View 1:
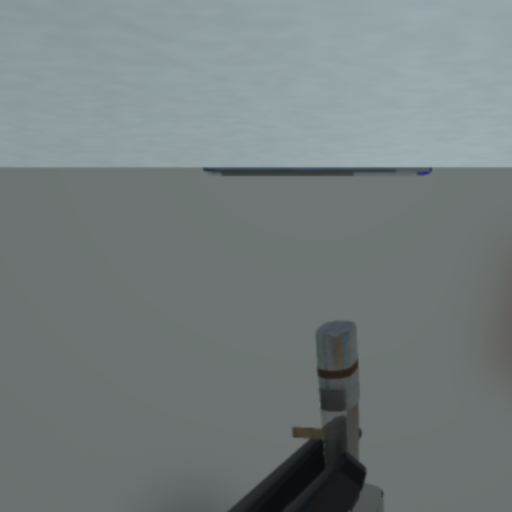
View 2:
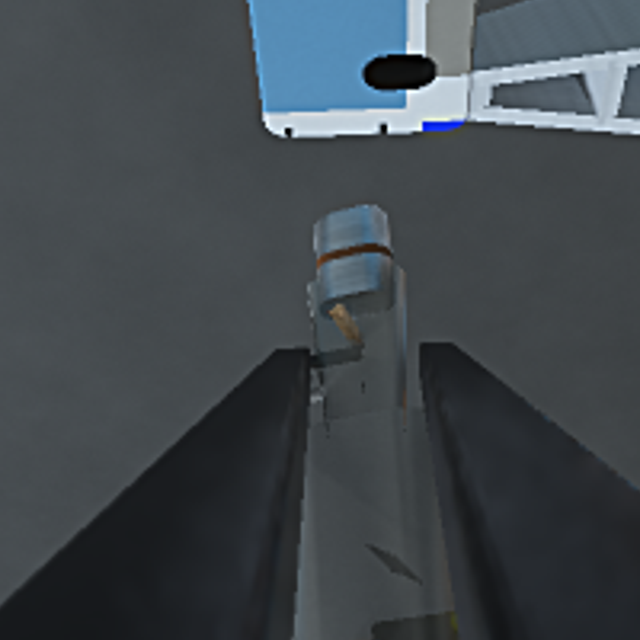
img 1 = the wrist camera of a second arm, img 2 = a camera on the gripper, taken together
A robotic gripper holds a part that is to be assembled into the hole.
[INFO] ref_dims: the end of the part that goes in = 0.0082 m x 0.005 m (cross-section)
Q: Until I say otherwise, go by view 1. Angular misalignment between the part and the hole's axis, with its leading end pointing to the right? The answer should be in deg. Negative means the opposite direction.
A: -3
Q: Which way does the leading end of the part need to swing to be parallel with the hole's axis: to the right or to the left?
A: Right
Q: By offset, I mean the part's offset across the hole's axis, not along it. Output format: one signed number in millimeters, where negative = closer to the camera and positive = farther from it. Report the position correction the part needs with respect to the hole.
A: -6.5
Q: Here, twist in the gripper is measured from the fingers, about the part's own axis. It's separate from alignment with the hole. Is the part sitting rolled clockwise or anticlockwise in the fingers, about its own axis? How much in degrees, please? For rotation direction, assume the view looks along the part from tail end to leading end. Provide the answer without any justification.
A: Anticlockwise, 17°
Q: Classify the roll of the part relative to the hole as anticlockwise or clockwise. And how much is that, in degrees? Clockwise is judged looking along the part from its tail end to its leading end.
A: Anticlockwise, 17°
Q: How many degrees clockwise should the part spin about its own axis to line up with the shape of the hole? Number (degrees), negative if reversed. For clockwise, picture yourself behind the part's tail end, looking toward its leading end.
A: 17
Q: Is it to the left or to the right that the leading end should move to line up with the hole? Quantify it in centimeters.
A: Right, 0.11 cm
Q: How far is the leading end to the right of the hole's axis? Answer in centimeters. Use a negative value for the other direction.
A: -0.11
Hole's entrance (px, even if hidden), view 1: (343, 168)
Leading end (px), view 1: (336, 327)
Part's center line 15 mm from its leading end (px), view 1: (341, 432)
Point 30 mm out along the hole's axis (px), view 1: (343, 389)
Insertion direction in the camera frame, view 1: [0.00, -1.00, -0.02]
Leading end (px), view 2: (351, 221)
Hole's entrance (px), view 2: (399, 72)
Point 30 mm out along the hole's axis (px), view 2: (414, 273)
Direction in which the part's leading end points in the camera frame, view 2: [-0.05, -0.83, 0.56]
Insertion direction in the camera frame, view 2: [-0.02, -0.80, 0.60]
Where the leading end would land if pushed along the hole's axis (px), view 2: (346, 69)
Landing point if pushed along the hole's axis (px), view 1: (336, 164)
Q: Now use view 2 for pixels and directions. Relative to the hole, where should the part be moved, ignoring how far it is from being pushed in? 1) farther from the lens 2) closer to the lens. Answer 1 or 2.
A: 1
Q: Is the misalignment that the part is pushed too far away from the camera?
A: No
